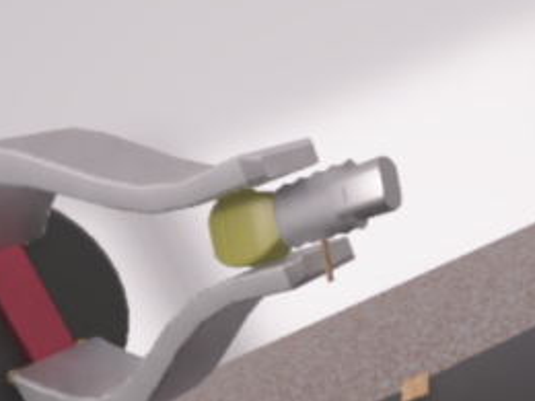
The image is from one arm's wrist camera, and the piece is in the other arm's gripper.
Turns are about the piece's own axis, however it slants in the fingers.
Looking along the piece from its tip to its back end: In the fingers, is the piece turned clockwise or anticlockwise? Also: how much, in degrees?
16° clockwise
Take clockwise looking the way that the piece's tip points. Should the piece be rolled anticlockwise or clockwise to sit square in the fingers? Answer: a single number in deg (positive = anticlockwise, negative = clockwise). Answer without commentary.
-16
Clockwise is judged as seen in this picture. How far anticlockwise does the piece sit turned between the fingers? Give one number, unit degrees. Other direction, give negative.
-16
